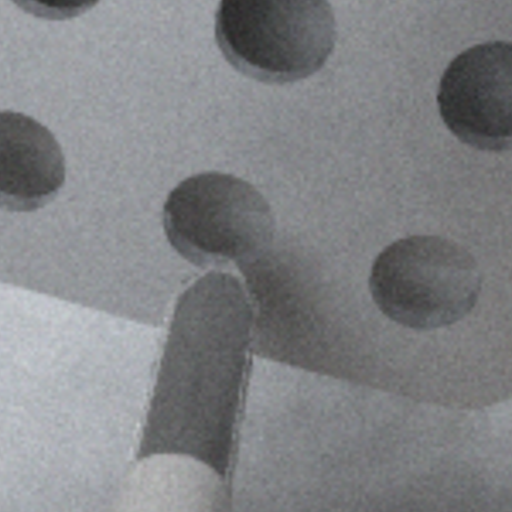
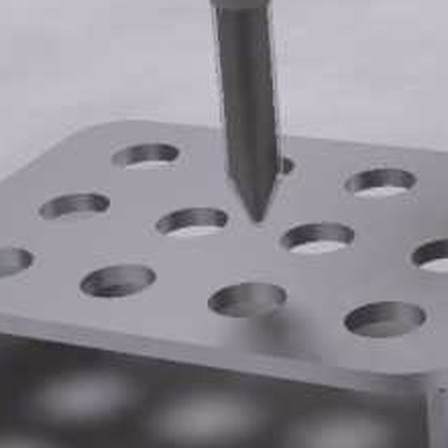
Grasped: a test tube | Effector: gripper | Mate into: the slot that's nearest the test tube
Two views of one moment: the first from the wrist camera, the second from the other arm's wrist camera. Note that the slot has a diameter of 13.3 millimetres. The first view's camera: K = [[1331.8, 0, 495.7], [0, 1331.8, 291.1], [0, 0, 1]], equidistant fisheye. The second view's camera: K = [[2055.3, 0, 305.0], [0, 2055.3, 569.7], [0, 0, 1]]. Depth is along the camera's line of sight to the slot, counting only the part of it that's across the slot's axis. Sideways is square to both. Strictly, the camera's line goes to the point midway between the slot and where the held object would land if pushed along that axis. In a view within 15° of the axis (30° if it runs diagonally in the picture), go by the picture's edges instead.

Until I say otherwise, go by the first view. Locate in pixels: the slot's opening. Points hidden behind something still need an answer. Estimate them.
(217, 222)
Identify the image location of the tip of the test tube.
(224, 266)
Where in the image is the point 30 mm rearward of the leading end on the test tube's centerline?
(186, 443)
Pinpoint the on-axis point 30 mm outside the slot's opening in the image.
(170, 375)
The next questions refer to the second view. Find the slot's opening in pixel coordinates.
(247, 299)
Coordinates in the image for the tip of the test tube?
(258, 224)
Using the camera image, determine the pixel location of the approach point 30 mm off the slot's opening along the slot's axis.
(226, 128)
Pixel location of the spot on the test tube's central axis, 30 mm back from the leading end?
(244, 45)
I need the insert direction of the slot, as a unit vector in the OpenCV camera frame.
[0.09, 0.84, 0.54]
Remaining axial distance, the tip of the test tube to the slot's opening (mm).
13 mm
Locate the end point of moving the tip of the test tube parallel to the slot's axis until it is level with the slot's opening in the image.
(266, 294)
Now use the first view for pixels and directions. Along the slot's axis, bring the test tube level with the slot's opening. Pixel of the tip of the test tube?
(241, 209)
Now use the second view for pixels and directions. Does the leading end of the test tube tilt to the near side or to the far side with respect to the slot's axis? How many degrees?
0 deg
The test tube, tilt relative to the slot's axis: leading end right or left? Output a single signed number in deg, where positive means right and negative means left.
-2
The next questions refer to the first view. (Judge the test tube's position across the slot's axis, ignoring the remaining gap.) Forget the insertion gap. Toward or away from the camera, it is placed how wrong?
Too much toward the camera
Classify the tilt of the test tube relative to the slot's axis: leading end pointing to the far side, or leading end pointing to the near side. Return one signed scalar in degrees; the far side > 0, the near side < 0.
1
